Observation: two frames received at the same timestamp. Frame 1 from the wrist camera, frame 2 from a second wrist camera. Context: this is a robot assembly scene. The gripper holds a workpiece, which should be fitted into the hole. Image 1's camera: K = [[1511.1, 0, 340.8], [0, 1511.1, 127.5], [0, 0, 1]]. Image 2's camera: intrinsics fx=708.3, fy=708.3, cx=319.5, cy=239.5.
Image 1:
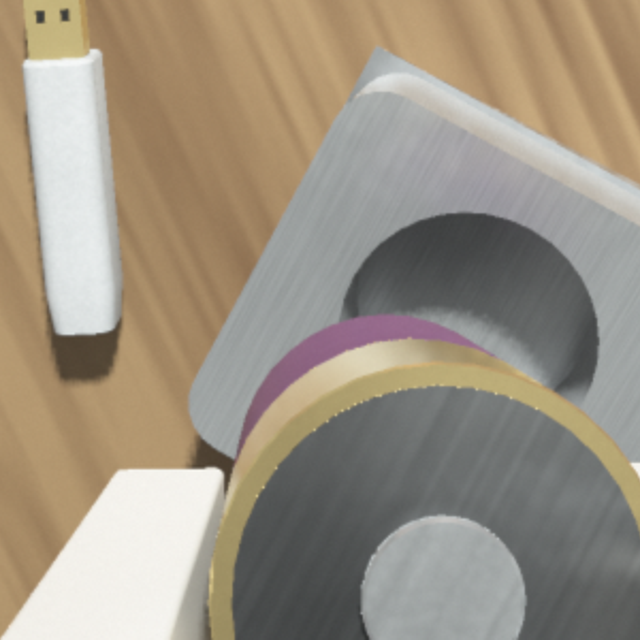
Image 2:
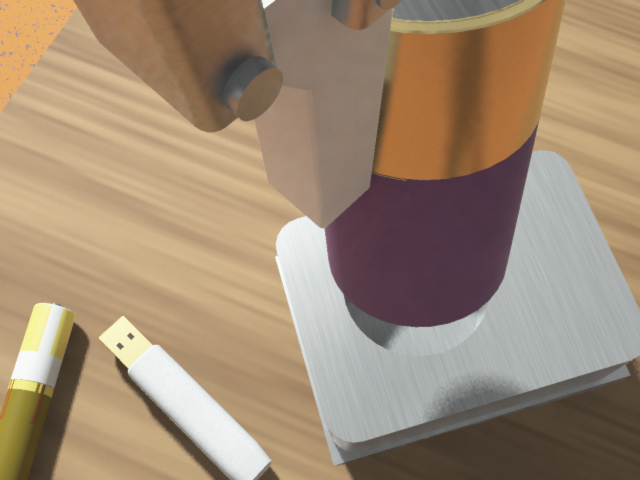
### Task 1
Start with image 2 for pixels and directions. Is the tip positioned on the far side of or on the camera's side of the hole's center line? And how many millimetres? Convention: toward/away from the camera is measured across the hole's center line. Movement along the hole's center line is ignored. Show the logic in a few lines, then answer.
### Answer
Image 2: tip at (416, 251), hole at (415, 283)
Image 1: tip at (386, 463), hole at (467, 340)
Let g be the gap along the axis, d the offset away from image 2's camera, and s the offset to the right in image 2
s ≈ -1.1 mm
In image 2 it looks 5.9 mm out along the axis: 0.32 g + 0.95 d + 0.01 s = 5.9
In image 1 it looks 15.2 mm out along the axis: 0.28 g - 0.65 d + 0.71 s = 15.2
Solving: g = 40.1 mm, d = -7.3 mm
Answer: camera's side, 7.3 mm

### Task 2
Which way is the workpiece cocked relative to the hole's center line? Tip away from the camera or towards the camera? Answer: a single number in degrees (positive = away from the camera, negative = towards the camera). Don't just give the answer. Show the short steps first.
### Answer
Tip at (416, 251)
50 mm back along its center line: (426, 23)
If it were straight, that would be at (443, 102)
The difference has a component of 84.0 px away from the camera
At about 6.66 px/mm, that's 84.0 / 6.66 = 12.6 mm
Its rear end leans asin(12.6 / 50) = 15° that way, so its tip points towards the camera
Answer: -15

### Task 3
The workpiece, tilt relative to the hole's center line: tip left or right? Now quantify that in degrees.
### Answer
right, 5°

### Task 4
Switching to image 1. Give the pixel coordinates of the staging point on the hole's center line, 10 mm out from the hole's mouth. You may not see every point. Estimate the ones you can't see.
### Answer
(463, 361)

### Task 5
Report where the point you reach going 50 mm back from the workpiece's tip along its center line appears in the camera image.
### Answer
(427, 563)

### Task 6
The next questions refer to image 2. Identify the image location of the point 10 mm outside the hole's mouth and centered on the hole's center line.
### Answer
(418, 269)

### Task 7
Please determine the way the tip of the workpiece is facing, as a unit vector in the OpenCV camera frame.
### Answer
[0.08, 0.61, 0.79]

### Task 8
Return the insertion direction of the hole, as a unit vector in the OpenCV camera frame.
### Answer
[0.06, 0.38, 0.92]

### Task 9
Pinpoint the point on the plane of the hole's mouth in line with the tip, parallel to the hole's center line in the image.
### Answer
(405, 311)

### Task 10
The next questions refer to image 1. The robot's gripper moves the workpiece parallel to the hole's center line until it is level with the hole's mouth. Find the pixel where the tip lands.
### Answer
(417, 359)

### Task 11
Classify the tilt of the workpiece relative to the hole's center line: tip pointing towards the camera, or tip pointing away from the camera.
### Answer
away

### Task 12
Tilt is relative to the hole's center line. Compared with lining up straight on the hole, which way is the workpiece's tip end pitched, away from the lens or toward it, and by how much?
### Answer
Away from the lens, 14°
